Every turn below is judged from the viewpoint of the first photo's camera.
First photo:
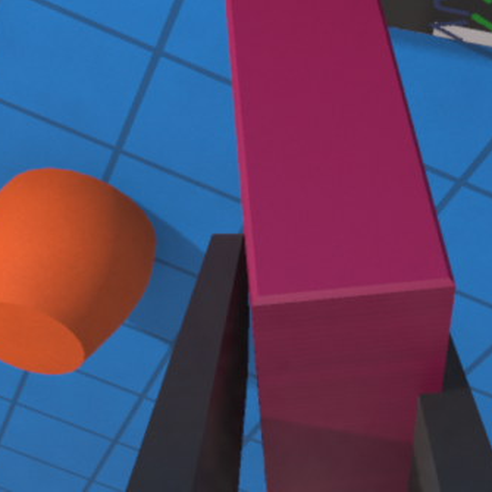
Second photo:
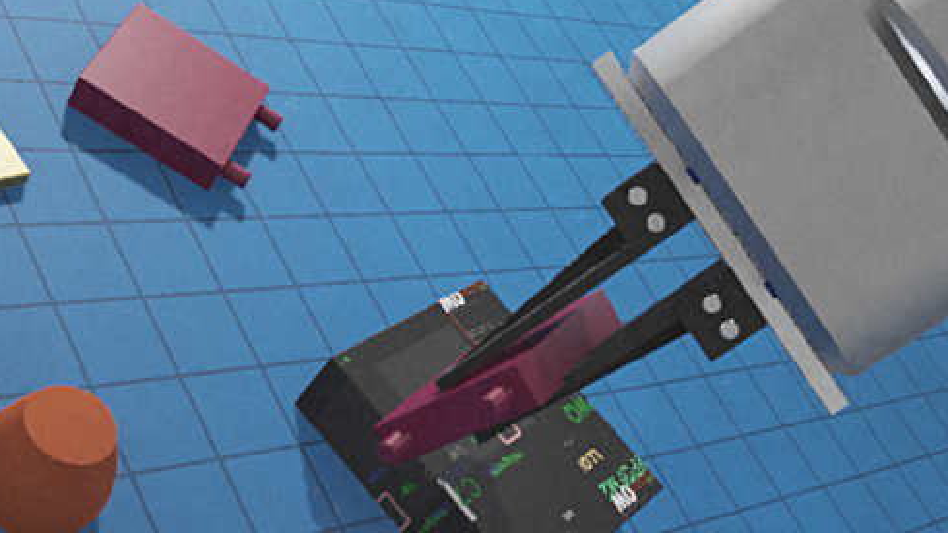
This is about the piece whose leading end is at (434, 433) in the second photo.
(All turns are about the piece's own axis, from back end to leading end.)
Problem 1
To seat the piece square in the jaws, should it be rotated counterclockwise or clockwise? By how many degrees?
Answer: clockwise, 6.1°
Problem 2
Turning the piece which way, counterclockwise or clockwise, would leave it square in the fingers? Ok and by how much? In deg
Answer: clockwise, 6.1°
